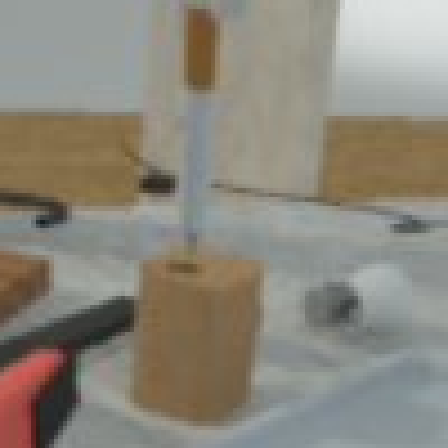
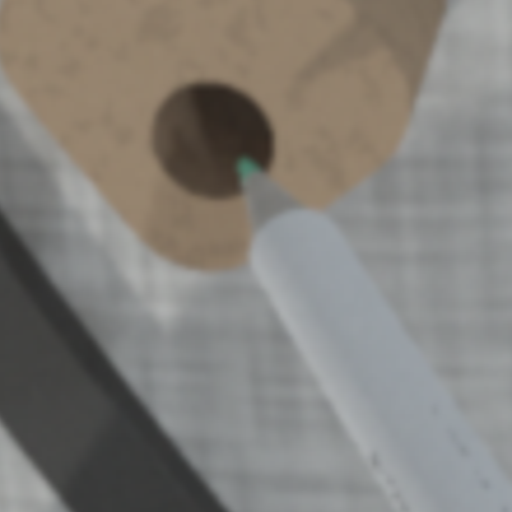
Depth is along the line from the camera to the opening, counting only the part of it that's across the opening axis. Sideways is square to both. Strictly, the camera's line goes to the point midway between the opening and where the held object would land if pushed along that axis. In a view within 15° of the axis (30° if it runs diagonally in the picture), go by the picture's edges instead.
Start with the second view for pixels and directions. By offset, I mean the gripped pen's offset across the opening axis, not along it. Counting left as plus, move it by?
4 mm
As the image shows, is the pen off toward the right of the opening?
Yes
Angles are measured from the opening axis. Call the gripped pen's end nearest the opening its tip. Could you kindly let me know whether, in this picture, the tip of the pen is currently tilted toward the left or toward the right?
The tip is tilted toward the left.
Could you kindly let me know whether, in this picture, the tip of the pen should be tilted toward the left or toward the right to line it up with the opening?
The tip should be tilted toward the right.
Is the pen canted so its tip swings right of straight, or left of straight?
Left
